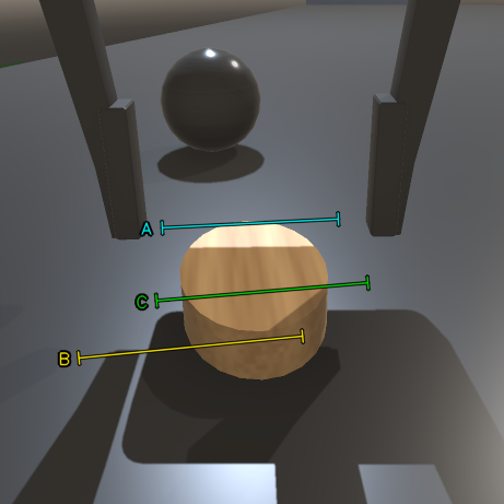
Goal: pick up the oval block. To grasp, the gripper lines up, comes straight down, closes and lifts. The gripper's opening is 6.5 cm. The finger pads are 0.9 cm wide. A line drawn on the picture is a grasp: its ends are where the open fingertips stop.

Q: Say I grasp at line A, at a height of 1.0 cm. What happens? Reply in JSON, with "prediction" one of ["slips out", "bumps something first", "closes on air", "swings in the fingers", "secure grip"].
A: {"prediction": "closes on air"}
